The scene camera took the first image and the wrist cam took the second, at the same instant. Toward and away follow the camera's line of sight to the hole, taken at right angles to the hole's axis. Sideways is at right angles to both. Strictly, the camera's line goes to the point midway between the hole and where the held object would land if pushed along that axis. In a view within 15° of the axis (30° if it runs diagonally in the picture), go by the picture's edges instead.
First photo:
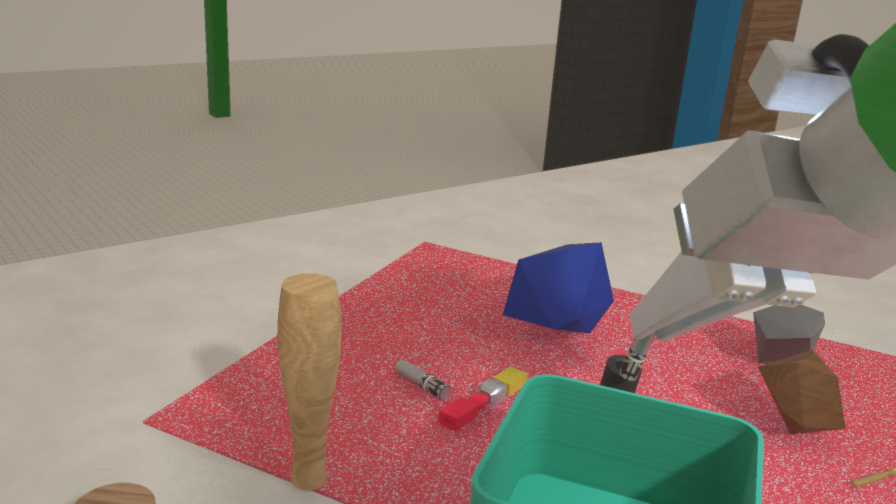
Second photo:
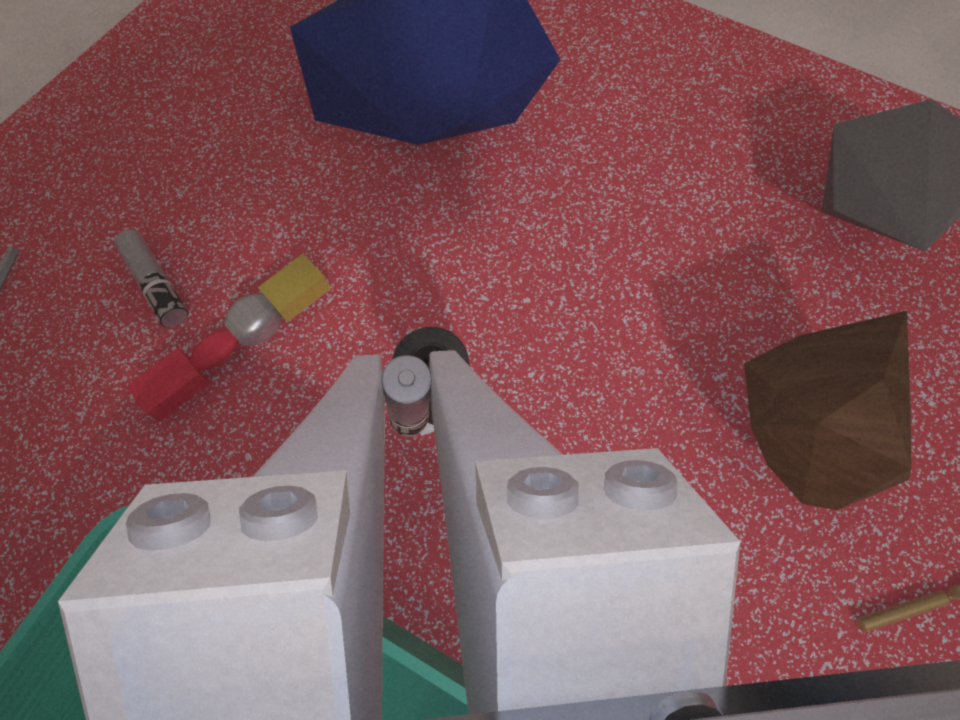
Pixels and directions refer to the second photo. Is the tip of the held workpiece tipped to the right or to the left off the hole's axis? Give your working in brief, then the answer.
Tip at (408, 417)
30 mm back along its center line: (407, 393)
If it were straight, that would be at (392, 395)
The difference has a component of 14.5 px to the right
At about 4.37 px/mm, that's 14.5 / 4.37 = 3.3 mm
Its rear end leans asin(3.3 / 30) = 6° that way, so its tip points to the left
So: left

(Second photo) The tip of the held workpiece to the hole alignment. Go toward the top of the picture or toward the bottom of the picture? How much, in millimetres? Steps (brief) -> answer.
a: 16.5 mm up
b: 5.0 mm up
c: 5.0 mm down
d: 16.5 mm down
Tip at (408, 417), hole at (430, 363)
Gap along the axis ≈ 5.7 mm
Pushed straight in, it lands at (411, 420)
Its miss has a component of 57.4 px toward the bottom of the picture
Scale that way ≈ 3.48 px/mm
Offset = 57.4 / 3.48 = 16.5 mm
So: a
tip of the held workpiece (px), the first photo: (627, 375)
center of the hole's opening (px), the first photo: (624, 365)
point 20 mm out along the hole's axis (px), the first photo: (632, 339)
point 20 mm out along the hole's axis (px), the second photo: (423, 344)
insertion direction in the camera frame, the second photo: [0.02, 0.25, 0.97]
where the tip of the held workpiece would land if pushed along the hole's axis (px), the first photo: (625, 382)

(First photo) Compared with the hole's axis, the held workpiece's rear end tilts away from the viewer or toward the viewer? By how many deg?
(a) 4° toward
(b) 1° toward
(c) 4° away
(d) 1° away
c
